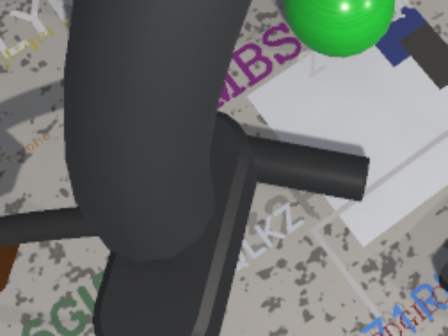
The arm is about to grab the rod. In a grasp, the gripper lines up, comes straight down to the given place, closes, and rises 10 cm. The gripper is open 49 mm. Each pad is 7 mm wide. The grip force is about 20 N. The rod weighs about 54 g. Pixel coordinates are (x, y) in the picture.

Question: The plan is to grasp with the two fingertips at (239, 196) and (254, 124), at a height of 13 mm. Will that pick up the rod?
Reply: Yes
